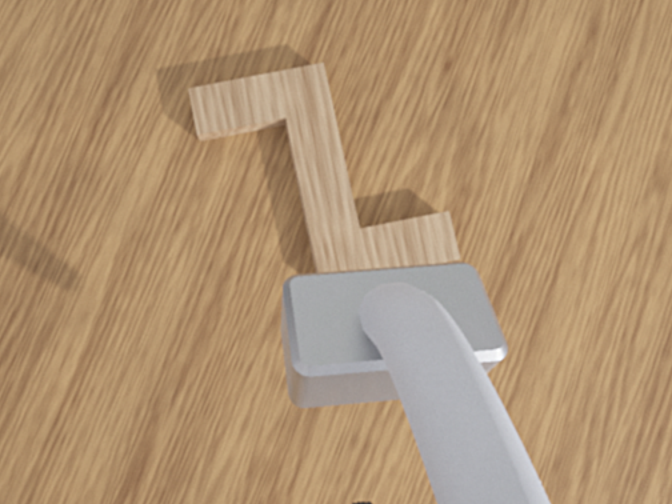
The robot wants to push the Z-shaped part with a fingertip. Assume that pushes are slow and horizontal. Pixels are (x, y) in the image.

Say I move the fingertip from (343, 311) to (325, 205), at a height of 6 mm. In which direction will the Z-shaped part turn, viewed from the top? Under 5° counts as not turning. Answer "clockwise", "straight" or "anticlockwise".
straight
